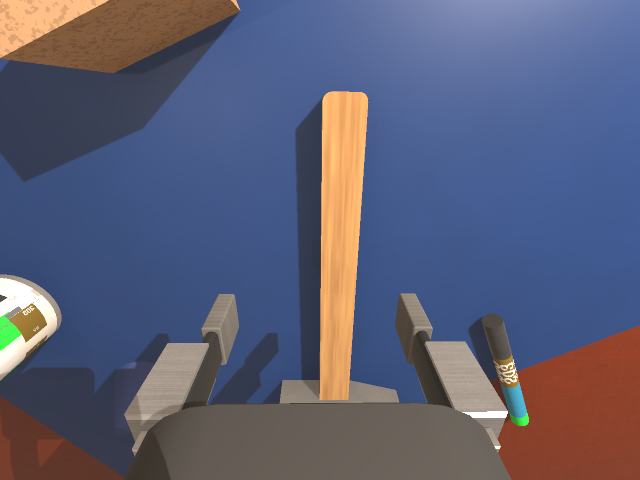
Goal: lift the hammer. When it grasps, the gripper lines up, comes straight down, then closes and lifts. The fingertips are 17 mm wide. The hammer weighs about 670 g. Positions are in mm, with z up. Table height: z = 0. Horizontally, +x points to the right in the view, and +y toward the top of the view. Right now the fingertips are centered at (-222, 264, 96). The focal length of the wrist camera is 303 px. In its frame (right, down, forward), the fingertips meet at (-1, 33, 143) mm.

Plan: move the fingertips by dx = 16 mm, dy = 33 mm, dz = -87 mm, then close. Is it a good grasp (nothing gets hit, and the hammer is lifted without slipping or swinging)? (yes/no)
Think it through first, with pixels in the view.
Open fingertips: (285, 190) and (394, 190)
Their height above the table: 9 mm
Way in: clear.
The fingers overlap it by 13 mm from their tips.
Width at the pads: 25 mm
Once gripped, the pads press on it head-on.
Weight: about 670 g
Center of mass: (329, 389), 189 mm horizontally from the middle of where it's gripped
That's more twist than the pads can resist.
Answer: no

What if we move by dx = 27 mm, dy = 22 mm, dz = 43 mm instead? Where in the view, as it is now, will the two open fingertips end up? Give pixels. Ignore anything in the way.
(283, 342) and (523, 341)

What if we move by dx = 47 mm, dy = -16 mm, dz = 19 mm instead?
(339, 367) and (511, 366)
